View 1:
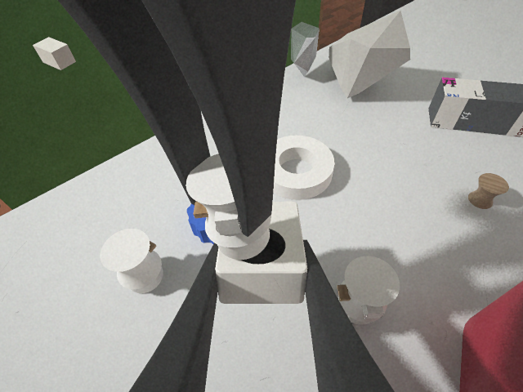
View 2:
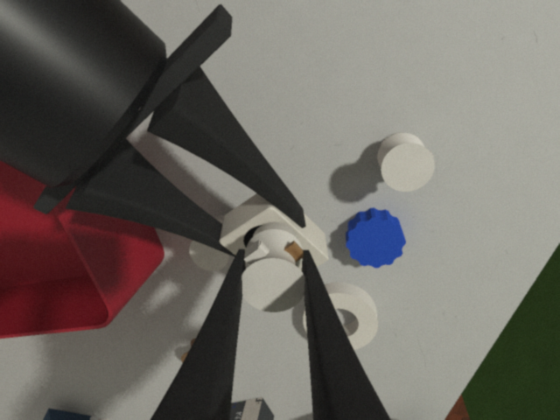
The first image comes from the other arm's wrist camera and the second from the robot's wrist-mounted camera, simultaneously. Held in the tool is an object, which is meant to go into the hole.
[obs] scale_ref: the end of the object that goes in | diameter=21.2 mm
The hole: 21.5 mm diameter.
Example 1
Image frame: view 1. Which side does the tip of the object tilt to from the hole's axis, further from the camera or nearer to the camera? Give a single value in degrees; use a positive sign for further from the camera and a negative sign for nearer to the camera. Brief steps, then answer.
If it were straight, the object would be seen about 49° from end-on
It's seen about 38° from end-on
Its tail end leans 49 - 38 = 11° nearer to the camera, so its tip points further from the camera
Answer: 11

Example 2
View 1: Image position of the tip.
[243, 238]

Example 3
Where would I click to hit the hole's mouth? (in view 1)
[258, 244]

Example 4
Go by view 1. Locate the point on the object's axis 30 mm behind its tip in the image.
[226, 185]

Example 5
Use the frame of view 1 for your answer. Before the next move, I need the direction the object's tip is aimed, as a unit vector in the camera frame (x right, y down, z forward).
[0.16, 0.68, 0.71]

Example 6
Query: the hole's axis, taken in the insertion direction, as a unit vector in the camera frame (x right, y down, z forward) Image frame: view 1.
[0.00, 0.83, 0.56]

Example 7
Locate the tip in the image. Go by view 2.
[275, 241]

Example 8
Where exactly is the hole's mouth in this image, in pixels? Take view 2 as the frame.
[266, 241]

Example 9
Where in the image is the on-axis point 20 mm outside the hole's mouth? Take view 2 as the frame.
[265, 273]

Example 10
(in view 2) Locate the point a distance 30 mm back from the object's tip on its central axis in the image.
[273, 279]

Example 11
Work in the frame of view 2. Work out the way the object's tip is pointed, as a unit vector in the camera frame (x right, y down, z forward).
[0.01, -0.42, 0.91]

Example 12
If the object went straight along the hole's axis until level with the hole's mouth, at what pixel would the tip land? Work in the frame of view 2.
[275, 235]

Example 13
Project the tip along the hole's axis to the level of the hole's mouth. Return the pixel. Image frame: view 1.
[244, 245]

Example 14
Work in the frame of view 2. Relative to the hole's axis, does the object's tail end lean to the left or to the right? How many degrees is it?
left, 1°

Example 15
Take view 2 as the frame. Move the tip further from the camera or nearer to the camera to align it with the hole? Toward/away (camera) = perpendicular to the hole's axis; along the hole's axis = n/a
further

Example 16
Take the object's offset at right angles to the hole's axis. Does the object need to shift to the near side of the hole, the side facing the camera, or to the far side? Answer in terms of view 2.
far
